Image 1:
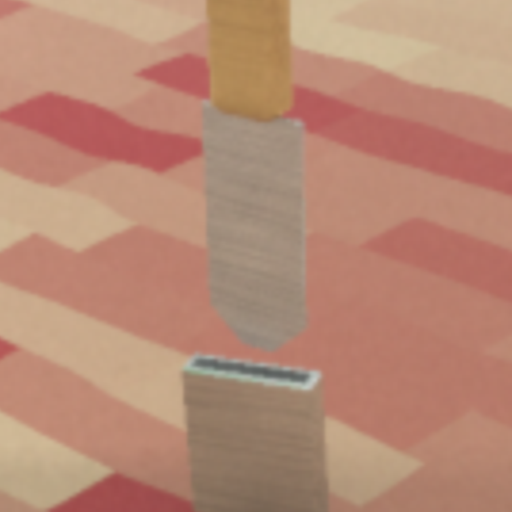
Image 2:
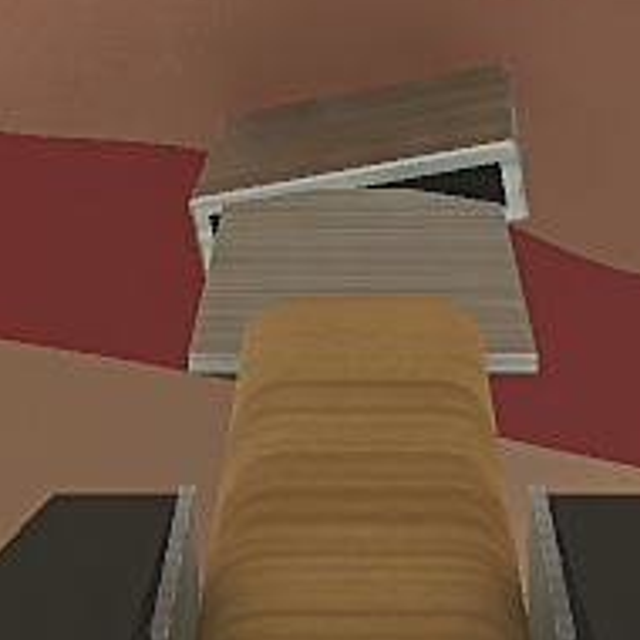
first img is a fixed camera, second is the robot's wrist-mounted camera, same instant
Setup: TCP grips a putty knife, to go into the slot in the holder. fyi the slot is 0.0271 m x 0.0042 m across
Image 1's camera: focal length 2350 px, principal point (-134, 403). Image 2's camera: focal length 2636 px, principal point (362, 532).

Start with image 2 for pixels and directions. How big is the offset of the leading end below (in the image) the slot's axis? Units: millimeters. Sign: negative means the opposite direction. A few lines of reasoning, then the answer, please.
Leading end at (362, 191), slot at (358, 210)
Gap along the axis ≈ 4.5 mm
Pushed straight in, it lands at (364, 180)
Its miss has a component of 29.9 px toward the top of the picture
Scale that way ≈ 10.73 px/mm
Offset = 29.9 / 10.73 = 2.8 mm
Answer: -2.8
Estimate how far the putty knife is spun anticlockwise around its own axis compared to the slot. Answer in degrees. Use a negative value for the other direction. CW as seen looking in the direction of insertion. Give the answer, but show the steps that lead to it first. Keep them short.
Across its leading end, its midline runs from (319, 191) to (405, 191)
Matched to the slot, that would run from (320, 200) to (405, 183)
So it's rolled about 11° clockwise
Answer: -11
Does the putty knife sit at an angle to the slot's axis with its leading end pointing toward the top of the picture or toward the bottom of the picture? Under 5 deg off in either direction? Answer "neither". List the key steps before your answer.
Leading end at (362, 191)
50 mm back along its center line: (362, 339)
If it were straight, that would be at (340, 349)
The difference has a component of 10.2 px toward the top of the picture
At about 13.38 px/mm, that's 10.2 / 13.38 = 0.8 mm
Its tail end leans asin(0.8 / 50) = 1° that way, so its leading end points toward the bottom of the picture
Answer: neither
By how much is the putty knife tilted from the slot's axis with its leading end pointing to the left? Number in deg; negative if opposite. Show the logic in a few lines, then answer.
Leading end at (362, 191)
50 mm back along its center line: (362, 339)
If it were straight, that would be at (340, 349)
The difference has a component of 22.0 px to the right
At about 13.89 px/mm, that's 22.0 / 13.89 = 1.6 mm
Its tail end leans asin(1.6 / 50) = 2° that way, so its leading end points to the left
Answer: 2
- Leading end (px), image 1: (258, 347)
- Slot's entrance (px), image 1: (250, 370)
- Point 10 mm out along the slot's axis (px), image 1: (247, 330)
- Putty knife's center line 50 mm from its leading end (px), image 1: (252, 140)
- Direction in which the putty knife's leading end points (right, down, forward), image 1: [0.11, 0.86, 0.50]
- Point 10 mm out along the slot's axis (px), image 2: (354, 237)
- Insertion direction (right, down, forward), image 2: [0.03, -0.35, 0.94]
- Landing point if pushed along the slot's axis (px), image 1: (259, 365)
